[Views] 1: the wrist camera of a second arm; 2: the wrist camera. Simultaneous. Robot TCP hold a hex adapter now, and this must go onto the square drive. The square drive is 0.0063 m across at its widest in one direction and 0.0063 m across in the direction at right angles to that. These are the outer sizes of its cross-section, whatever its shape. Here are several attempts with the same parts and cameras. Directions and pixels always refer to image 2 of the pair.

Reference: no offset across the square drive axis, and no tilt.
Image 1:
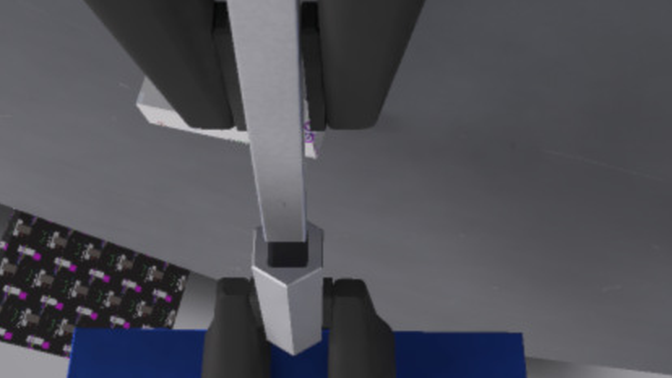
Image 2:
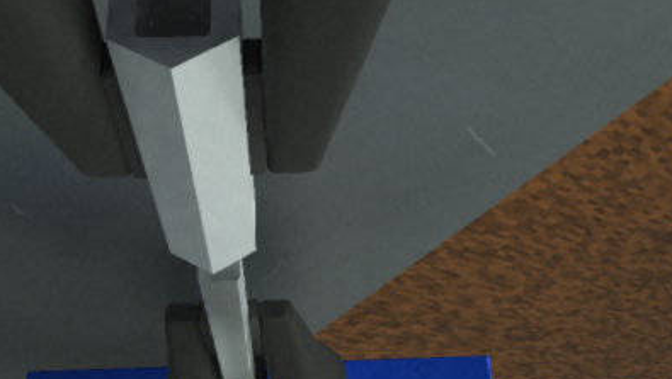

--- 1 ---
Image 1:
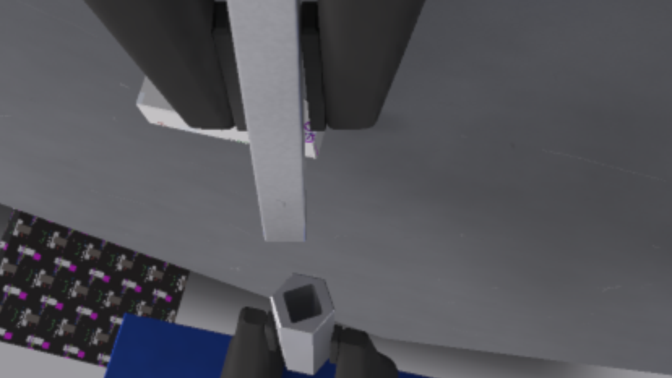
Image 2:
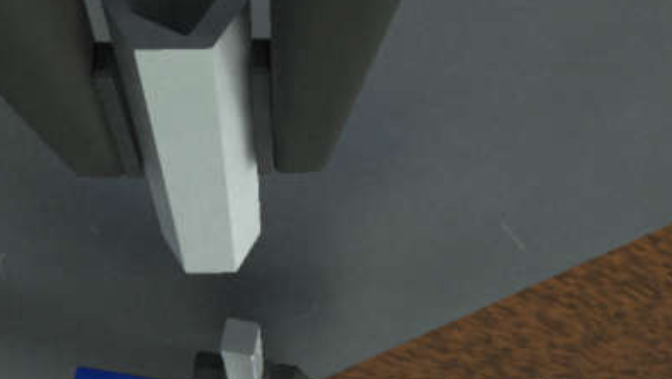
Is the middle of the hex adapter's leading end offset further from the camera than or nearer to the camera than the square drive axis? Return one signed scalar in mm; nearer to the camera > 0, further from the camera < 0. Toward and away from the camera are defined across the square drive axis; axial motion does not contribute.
-1

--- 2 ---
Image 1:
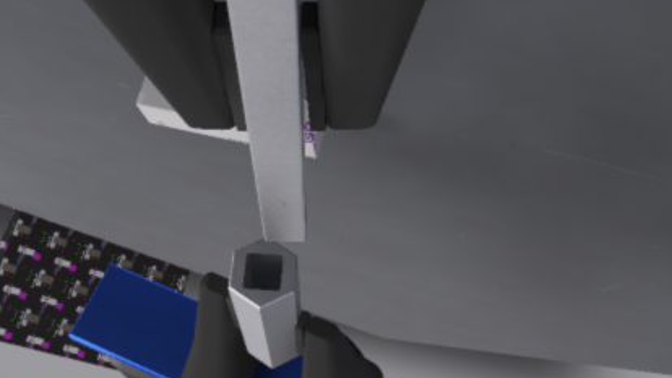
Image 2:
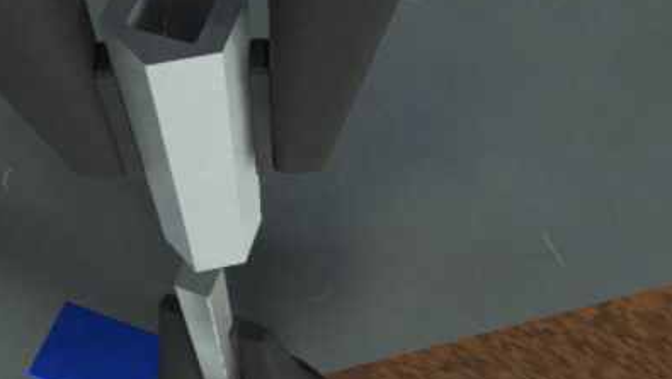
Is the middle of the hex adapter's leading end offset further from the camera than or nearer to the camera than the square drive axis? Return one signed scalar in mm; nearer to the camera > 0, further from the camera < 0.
+3

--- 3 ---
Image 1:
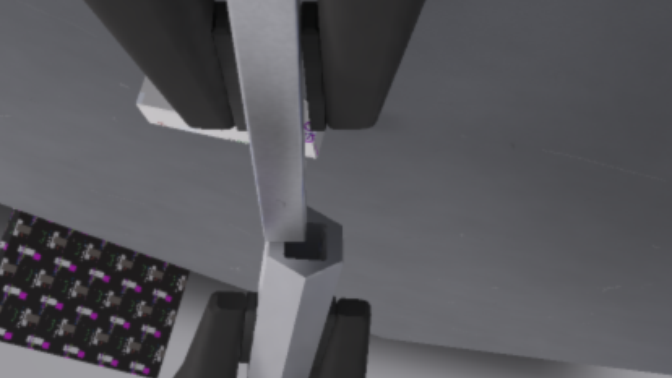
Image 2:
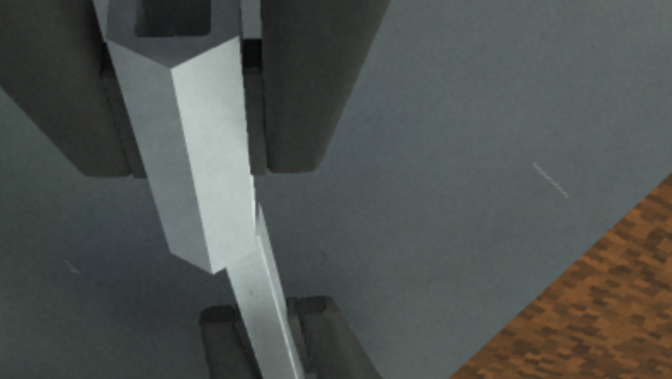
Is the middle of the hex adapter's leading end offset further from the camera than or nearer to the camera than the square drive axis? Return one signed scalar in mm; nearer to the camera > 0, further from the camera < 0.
+1
